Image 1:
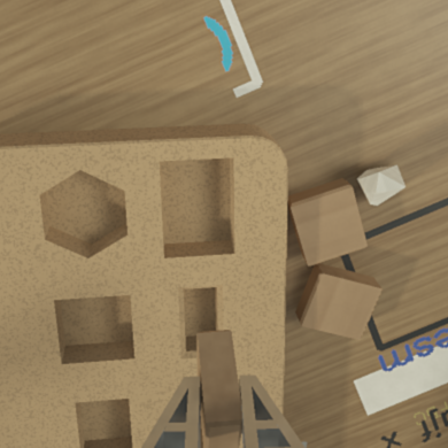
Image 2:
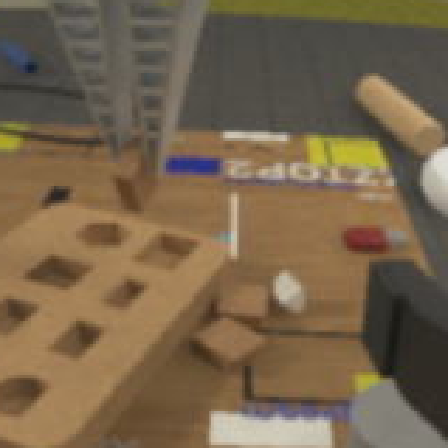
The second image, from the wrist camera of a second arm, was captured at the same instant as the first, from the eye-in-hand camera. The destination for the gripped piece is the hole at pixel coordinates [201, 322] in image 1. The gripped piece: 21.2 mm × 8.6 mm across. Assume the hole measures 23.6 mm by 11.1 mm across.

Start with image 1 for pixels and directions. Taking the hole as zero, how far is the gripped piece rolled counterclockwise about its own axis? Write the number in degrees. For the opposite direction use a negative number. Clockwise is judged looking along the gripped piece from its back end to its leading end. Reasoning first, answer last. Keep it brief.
Across its leading end, its midline runs from (200, 350) to (226, 348)
Matched to the hole, that would run from (200, 350) to (226, 348)
So it's rolled about 0°
Answer: 0
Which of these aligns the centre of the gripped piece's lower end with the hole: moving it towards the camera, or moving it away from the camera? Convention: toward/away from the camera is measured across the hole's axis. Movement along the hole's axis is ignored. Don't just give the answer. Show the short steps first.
Image 1: leading end at (213, 349), hole at (201, 322)
Image 2: leading end at (143, 194), hole at (125, 291)
Let g be the gap along the axis, d the offset away from image 1's camera, and s the offset to the right in image 1
s ≈ 2.1 mm
In image 1 it looks 7.3 mm out along the axis: 0.53 g + 0.85 d - 0.01 s = 7.3
In image 2 it looks 41.0 mm out along the axis: 0.85 g - 0.49 d - 0.21 s = 41.0
Solving: g = 39.5 mm, d = -16.0 mm
Answer: Away
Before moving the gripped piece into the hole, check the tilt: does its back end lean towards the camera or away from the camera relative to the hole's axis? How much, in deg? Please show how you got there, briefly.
If it were straight, the gripped piece would be seen about 35° from end-on
It's seen about 62° from end-on
Its back end leans 62 - 35 = 27° away from the camera, so its leading end points towards the camera
Answer: Away, 27°
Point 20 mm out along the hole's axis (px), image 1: (206, 358)
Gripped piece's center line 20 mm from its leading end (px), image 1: (221, 425)
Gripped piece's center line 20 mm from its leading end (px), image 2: (133, 163)
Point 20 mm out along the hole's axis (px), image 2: (125, 251)
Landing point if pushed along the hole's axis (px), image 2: (143, 274)
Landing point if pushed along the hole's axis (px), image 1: (201, 278)
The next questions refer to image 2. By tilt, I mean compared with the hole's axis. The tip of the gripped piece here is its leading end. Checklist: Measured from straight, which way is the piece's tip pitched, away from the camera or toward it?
The tip is pitched 25° away from the camera.
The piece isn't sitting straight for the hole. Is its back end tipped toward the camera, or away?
Toward
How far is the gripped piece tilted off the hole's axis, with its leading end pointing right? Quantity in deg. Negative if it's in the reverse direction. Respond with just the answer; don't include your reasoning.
12
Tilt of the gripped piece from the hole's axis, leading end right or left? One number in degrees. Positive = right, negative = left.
12
